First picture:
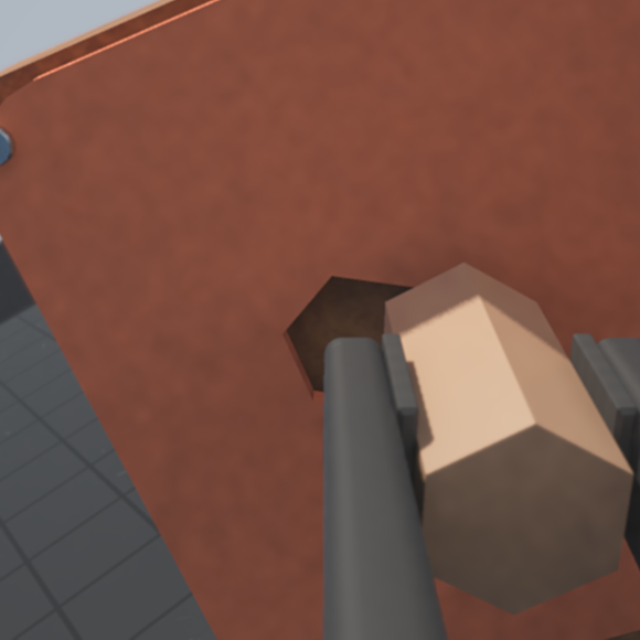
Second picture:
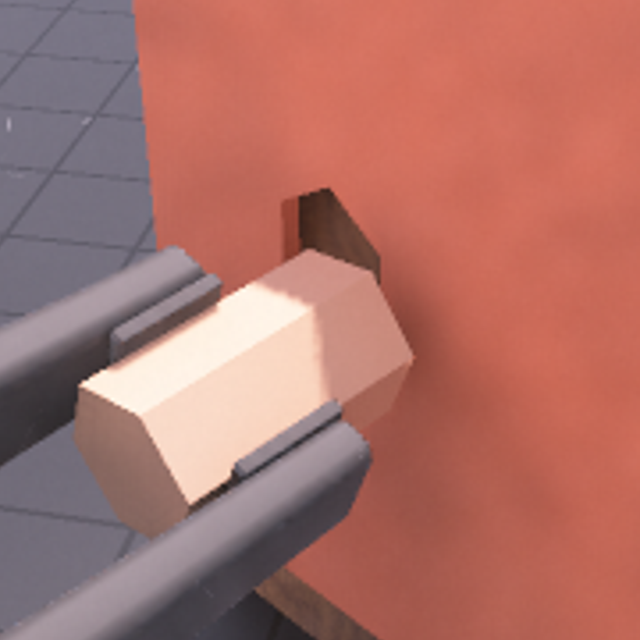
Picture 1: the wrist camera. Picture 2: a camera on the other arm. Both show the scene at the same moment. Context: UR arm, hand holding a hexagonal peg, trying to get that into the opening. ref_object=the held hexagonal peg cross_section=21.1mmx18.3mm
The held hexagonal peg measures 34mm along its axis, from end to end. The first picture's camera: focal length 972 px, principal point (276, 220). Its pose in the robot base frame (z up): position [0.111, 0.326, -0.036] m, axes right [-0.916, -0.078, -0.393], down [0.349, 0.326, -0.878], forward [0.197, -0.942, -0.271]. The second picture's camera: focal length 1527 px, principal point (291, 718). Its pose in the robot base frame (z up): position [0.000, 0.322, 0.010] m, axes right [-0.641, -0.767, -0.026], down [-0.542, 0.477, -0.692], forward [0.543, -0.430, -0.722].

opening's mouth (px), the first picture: (362, 345)
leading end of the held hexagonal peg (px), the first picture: (458, 341)
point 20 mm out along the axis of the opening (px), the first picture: (363, 424)
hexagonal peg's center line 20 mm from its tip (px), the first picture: (491, 433)
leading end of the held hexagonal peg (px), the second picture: (350, 331)
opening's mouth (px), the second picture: (329, 267)
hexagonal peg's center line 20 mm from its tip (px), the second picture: (224, 410)
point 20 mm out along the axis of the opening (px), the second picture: (203, 326)
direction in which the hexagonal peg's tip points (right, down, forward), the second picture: [0.73, -0.55, 0.41]
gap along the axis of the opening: 7.6 mm
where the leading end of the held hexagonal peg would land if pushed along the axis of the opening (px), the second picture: (397, 307)
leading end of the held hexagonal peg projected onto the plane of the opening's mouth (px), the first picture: (452, 315)
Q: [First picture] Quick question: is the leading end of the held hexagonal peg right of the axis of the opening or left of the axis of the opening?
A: right
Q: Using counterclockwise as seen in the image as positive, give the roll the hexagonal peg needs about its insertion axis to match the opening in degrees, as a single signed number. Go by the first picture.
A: 23
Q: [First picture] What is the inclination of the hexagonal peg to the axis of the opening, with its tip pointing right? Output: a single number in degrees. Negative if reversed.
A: -4
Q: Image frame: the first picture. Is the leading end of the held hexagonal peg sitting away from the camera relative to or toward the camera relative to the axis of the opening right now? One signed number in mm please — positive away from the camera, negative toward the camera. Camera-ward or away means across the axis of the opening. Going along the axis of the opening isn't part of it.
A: -3.1
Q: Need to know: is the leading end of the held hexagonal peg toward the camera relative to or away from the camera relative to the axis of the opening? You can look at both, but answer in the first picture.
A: toward
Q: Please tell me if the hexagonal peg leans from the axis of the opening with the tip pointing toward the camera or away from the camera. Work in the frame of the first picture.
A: toward
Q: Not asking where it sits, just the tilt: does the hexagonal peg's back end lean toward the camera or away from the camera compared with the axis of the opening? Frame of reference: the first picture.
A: away
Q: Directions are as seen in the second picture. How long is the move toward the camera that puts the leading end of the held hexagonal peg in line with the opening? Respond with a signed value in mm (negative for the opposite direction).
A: -9.7
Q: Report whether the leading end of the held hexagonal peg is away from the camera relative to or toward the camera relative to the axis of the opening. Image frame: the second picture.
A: toward
